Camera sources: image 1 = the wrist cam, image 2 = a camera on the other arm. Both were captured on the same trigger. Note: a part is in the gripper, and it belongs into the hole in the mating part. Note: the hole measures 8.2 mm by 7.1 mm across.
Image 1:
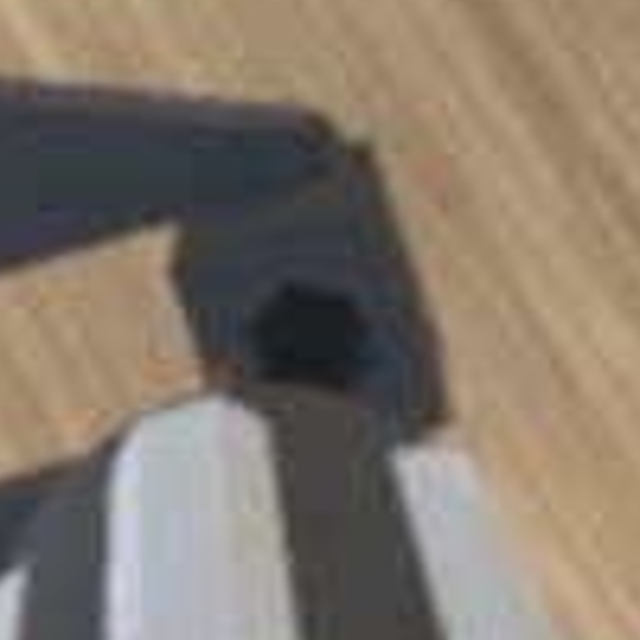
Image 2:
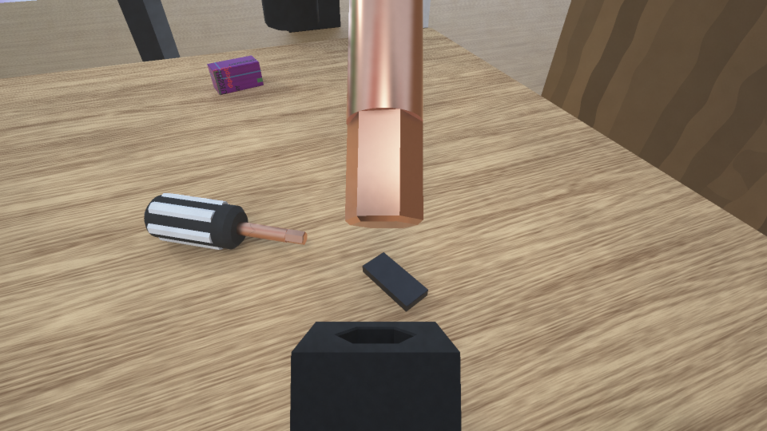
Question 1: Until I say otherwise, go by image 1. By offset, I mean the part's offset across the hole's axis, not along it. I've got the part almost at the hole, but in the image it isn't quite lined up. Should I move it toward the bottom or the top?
top
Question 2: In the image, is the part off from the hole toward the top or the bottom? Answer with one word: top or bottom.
bottom
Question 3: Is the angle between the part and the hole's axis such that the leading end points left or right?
left
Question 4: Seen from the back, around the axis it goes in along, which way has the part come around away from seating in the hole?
Clockwise
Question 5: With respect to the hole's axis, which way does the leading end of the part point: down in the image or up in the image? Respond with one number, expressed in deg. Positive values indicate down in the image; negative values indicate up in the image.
0
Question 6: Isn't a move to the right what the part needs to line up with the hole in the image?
Yes
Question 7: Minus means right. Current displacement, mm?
4 mm
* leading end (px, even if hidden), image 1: (238, 429)
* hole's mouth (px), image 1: (308, 348)
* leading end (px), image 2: (383, 225)
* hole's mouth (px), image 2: (375, 334)
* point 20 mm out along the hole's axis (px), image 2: (375, 146)
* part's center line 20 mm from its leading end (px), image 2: (385, 29)
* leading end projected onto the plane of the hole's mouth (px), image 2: (383, 345)
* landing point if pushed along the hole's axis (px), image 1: (243, 382)
